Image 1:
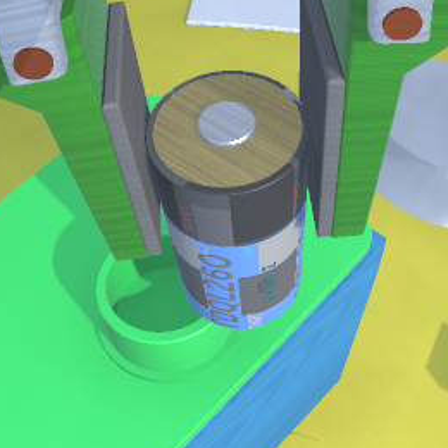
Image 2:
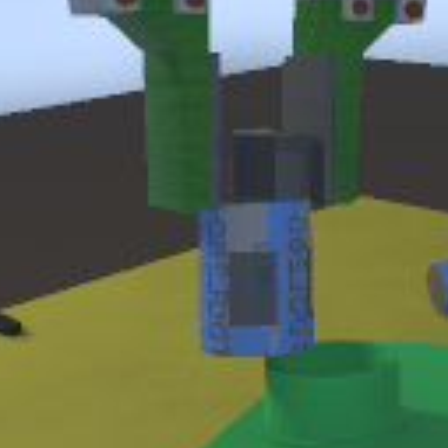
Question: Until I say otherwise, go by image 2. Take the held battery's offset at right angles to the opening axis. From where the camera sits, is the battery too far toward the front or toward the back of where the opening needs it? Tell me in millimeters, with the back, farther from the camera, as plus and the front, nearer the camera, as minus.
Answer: -4.9 mm

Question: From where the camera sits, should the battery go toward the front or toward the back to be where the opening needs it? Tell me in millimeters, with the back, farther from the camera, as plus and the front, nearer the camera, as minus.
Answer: +4.9 mm

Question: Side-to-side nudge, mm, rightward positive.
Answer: 17.5 mm

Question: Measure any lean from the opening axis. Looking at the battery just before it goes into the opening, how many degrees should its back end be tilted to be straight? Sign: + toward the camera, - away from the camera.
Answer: +6°

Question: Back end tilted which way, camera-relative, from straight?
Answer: Away from the camera.

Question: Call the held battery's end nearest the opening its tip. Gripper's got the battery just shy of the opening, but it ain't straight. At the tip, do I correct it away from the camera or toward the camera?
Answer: Away
